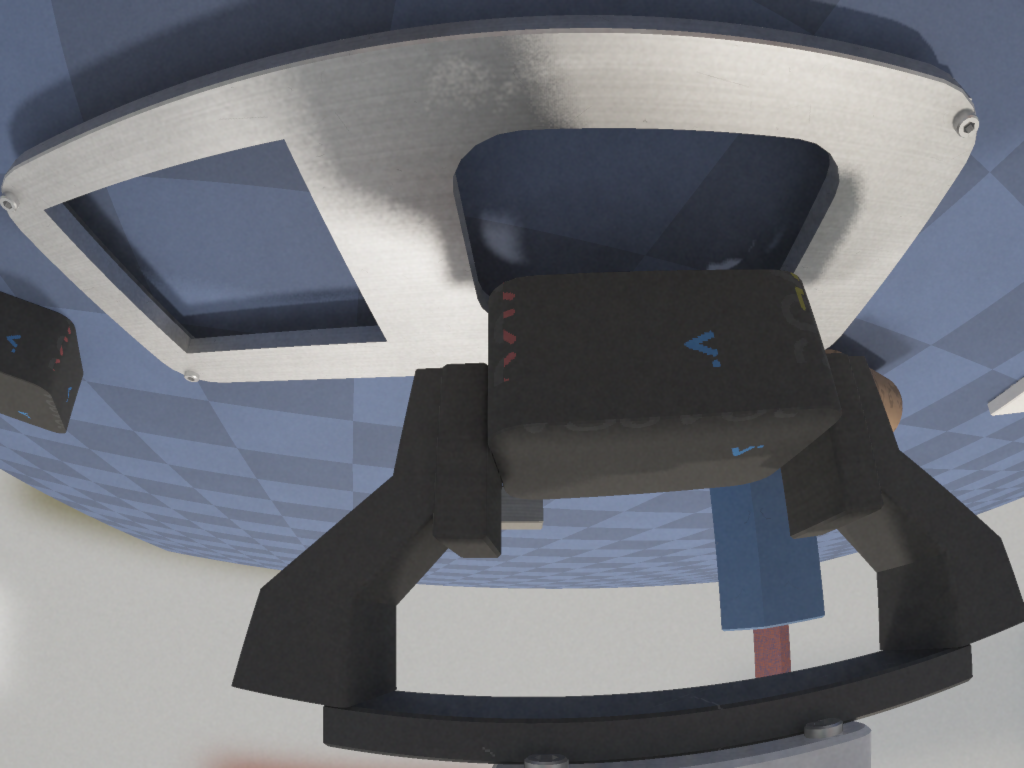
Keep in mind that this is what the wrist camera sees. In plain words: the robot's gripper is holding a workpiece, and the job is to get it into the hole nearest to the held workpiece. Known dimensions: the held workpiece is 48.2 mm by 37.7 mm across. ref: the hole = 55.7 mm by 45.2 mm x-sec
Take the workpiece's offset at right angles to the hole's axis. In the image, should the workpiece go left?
No
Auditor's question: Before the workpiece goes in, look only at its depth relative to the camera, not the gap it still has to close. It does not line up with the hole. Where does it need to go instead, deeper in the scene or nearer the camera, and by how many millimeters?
Nearer the camera, 12.9 mm
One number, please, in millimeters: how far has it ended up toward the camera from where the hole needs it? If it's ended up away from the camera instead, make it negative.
-12.9 mm
